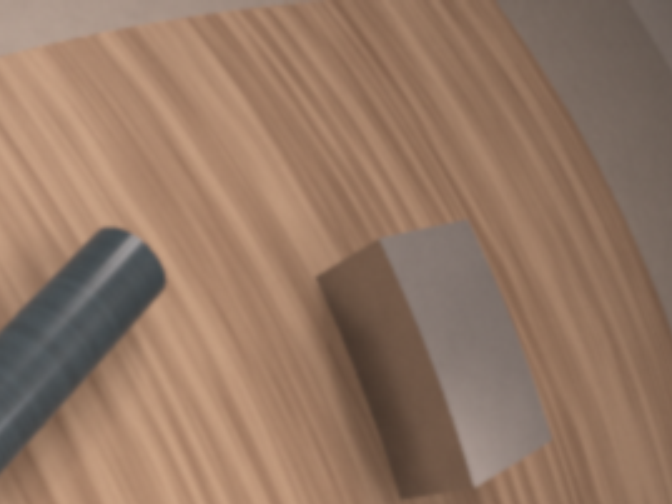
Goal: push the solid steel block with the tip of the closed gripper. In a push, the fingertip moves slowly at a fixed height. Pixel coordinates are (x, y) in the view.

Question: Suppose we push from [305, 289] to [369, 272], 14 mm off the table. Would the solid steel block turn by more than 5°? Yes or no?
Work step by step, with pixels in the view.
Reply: In the view, it goes mostly right.
The center of mass is at [441, 356]. Projected to the push's height, it's at [430, 360].
The push's line passes above the center of mass.
Pushing right, above the center of mass, turns it clockwise.
Answer: Yes
